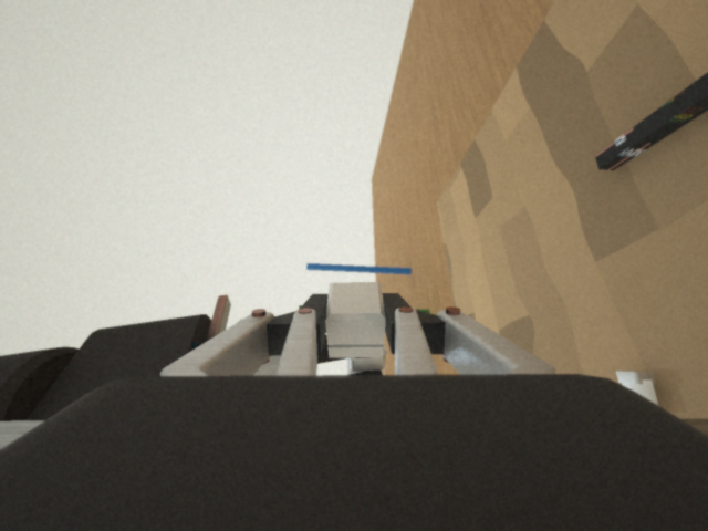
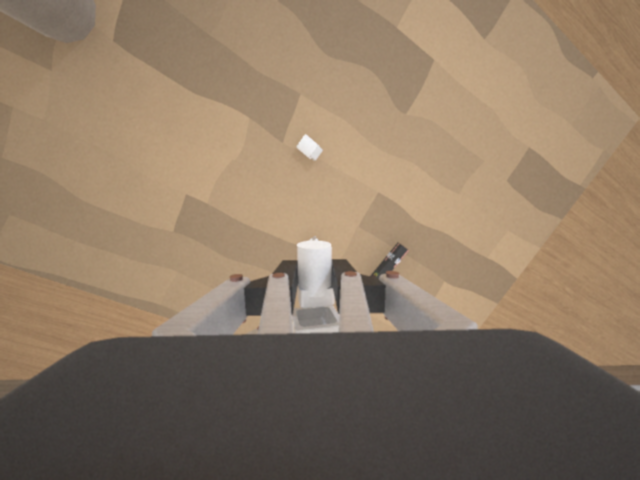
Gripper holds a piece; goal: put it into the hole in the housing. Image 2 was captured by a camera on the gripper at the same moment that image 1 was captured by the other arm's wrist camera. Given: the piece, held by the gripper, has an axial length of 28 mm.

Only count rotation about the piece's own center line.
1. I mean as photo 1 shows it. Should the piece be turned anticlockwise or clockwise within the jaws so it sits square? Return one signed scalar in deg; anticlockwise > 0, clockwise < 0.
8

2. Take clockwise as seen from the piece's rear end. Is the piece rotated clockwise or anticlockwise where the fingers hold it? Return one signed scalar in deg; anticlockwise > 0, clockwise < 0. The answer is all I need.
8
